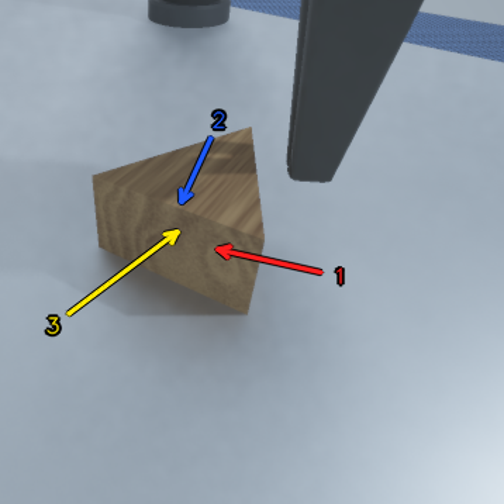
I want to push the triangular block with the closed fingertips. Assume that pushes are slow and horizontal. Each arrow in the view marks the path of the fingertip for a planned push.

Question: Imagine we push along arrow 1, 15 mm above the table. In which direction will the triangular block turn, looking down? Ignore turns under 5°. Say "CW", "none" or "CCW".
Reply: CW
